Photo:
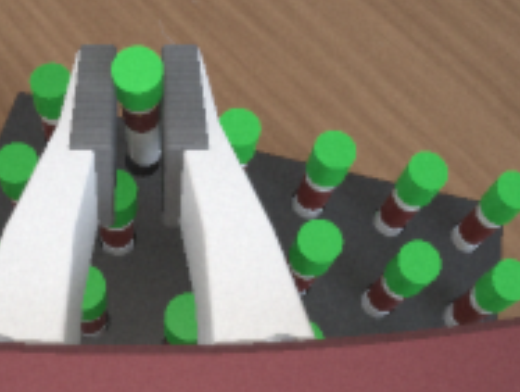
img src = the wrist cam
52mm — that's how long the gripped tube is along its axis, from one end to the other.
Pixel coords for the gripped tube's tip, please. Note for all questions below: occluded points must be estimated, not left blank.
(145, 151)

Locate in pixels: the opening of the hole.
(142, 161)

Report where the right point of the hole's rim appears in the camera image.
(160, 161)

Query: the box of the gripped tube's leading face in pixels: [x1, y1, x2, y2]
[130, 138, 159, 165]

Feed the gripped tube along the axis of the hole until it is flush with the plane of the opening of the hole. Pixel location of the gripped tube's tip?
(144, 157)

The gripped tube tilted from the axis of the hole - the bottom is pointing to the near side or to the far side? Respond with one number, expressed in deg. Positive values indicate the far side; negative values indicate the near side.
10

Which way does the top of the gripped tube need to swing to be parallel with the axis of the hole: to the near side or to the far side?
far side
